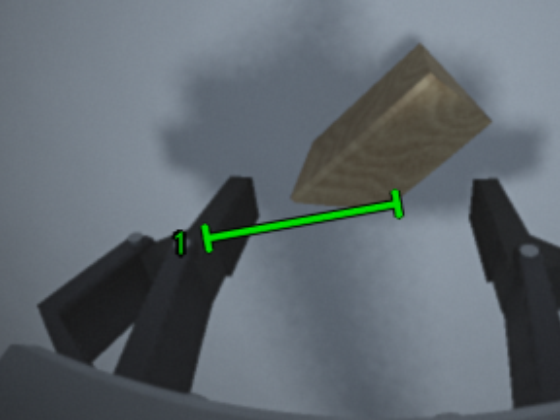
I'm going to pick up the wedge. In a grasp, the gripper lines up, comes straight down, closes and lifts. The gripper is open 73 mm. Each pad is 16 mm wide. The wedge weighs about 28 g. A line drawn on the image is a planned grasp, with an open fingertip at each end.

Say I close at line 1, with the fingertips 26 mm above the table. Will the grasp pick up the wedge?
No.
